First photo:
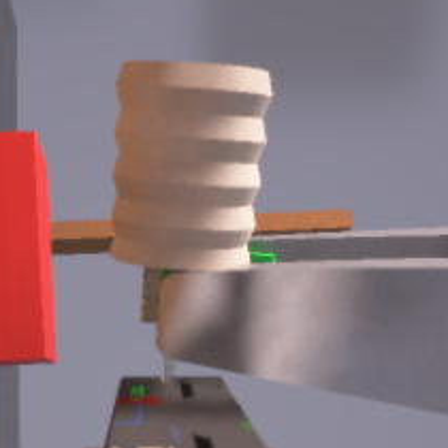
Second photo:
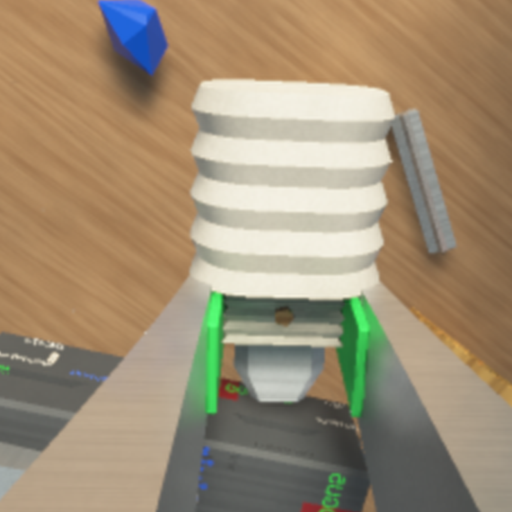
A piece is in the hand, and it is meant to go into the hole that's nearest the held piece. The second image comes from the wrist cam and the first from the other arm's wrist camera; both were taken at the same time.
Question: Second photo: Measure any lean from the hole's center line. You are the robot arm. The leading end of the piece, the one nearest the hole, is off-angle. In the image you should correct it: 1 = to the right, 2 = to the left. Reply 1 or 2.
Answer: 2

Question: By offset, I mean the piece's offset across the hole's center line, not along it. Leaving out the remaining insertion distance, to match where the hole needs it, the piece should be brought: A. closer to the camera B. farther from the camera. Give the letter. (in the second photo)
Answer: A

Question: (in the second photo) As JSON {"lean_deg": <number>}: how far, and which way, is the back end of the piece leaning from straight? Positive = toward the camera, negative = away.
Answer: {"lean_deg": 6}

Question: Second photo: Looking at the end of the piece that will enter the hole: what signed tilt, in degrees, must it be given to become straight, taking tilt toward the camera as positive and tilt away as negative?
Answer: 6°

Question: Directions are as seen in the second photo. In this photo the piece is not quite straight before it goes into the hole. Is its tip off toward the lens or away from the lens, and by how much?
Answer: Away from the lens, 6°

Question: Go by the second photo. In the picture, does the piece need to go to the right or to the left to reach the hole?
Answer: It needs to go to the right.
